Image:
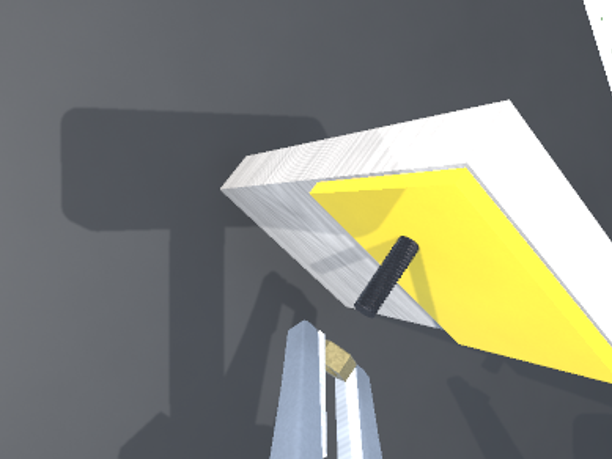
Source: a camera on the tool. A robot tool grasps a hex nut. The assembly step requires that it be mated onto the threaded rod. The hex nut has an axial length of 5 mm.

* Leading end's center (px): (337, 349)
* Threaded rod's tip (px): (363, 311)
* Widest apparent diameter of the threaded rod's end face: 24 px
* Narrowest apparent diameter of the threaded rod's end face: 6 px
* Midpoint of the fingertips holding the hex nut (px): (329, 350)
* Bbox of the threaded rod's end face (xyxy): [353, 304, 373, 318]
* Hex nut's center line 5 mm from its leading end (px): (325, 367)
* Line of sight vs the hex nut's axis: 80 degrees
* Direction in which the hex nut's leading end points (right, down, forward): [0.57, -0.78, 0.26]
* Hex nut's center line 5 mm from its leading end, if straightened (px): (325, 367)
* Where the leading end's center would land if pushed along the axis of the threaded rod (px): (363, 311)
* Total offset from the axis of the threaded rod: 0.1 mm
